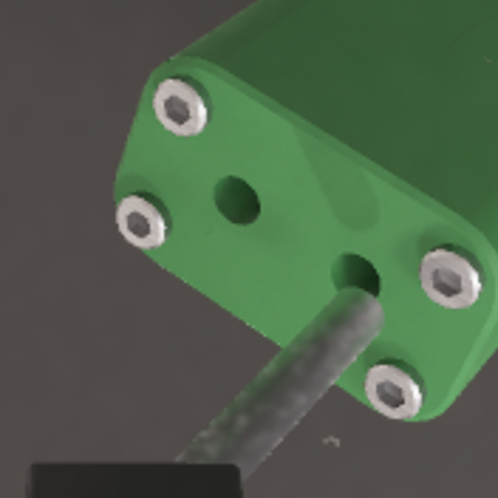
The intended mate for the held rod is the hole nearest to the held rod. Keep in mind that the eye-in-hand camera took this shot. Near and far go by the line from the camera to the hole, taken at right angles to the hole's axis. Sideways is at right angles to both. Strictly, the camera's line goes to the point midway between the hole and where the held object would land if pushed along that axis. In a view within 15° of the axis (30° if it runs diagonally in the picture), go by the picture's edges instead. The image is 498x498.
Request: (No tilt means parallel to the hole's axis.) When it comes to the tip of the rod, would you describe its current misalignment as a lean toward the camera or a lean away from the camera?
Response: Toward

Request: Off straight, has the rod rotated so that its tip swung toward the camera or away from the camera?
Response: Toward the camera

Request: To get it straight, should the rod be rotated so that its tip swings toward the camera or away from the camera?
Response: Away from the camera

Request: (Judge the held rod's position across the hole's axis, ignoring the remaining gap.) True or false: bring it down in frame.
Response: False

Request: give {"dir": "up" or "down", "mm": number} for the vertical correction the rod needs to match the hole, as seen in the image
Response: {"dir": "up", "mm": 2.6}

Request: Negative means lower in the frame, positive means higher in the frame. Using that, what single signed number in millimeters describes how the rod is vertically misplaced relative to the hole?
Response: -2.6 mm

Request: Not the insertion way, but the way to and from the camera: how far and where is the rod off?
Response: 2.8 mm too close to the camera

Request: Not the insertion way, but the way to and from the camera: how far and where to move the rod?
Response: 2.8 mm farther from the camera
